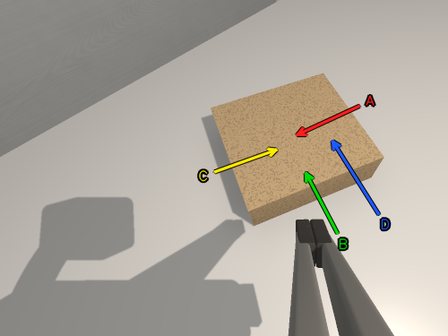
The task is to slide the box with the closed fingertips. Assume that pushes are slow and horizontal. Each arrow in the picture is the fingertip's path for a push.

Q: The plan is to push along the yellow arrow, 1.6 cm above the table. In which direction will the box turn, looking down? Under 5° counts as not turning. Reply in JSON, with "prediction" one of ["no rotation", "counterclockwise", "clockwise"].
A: {"prediction": "no rotation"}
